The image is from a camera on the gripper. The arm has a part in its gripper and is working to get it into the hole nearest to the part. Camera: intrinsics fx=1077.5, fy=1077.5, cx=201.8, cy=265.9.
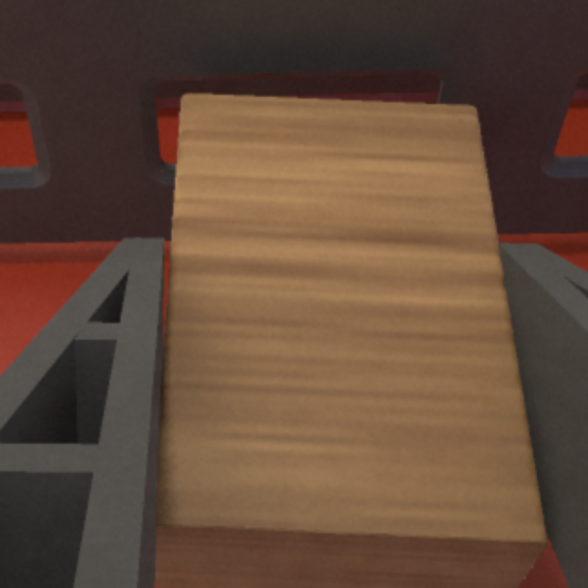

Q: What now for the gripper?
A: Swing the part's tail end 2.2 deg right, pivoting on its leading end. Roll it 3.0 deg counterclockwise, as seen from its tail end. Shift the part 3.3 mm left and 3.3 mm to the far side. Then push it straight in.
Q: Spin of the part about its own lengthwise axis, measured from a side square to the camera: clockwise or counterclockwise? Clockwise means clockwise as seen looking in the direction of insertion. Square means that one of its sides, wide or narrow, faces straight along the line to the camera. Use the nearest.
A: clockwise
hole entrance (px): [296, 130]
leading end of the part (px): [322, 143]
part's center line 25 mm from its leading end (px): [329, 302]
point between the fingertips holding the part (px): [327, 308]
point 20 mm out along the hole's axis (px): [305, 247]
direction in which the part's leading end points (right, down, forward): [0.04, -0.80, 0.60]
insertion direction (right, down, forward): [0.00, -0.79, 0.61]
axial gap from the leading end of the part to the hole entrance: 6.0 mm
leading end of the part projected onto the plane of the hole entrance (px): [319, 110]
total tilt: 2.2 deg
